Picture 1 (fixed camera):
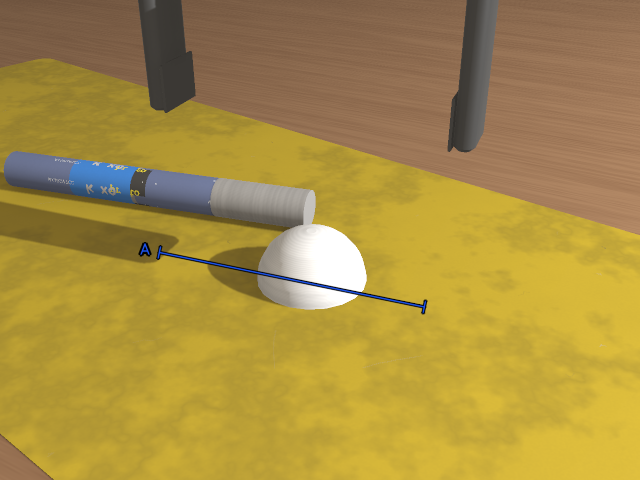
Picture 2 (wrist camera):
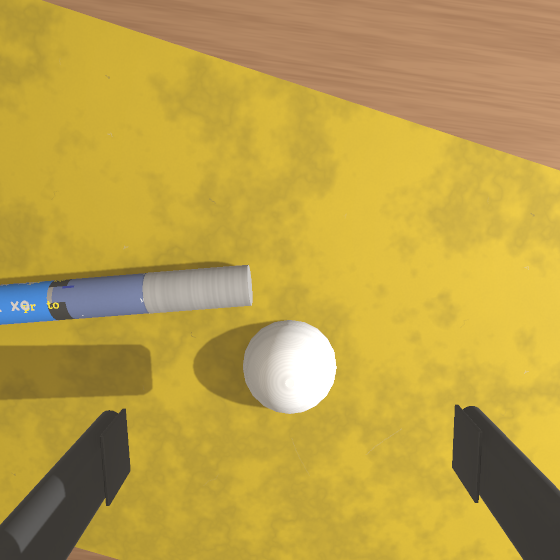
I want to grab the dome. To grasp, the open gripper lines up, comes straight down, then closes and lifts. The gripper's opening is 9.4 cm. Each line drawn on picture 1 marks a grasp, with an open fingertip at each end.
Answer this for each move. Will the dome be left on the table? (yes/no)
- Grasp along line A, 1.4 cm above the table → yes
